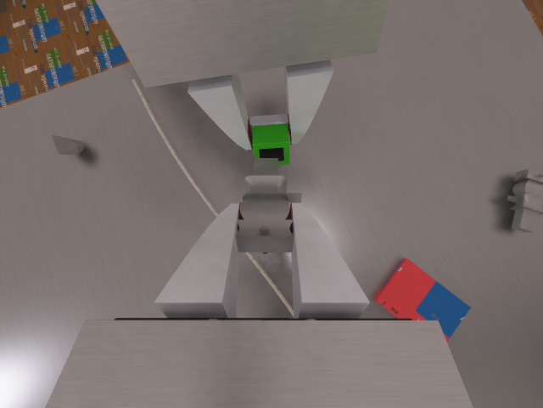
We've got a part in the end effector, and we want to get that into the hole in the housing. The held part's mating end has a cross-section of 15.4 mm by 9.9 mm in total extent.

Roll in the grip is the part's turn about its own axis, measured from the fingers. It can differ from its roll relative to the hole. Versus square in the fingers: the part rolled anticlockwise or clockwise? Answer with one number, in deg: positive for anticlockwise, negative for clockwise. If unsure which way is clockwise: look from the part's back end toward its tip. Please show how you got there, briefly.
Across its tip, its midline runs from (255, 163) to (277, 163)
Square in the fingers, that would run from (255, 163) to (277, 163)
So it's rolled about 0°
Answer: 0
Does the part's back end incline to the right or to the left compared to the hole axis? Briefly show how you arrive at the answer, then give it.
Tip at (266, 163)
50 mm back along its center line: (264, 224)
If it were straight, that would be at (269, 224)
The difference has a component of 4.5 px to the left
At about 1.89 px/mm, that's 4.5 / 1.89 = 2.4 mm
Its back end leans asin(2.4 / 50) = 3° that way, so its tip points to the right
Answer: Left
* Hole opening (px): (271, 155)
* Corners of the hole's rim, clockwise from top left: (258, 149), (283, 147), (284, 160), (260, 162)
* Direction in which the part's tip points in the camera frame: [0.00, -0.75, 0.66]
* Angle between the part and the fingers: 0°
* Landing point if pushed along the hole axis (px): (266, 155)
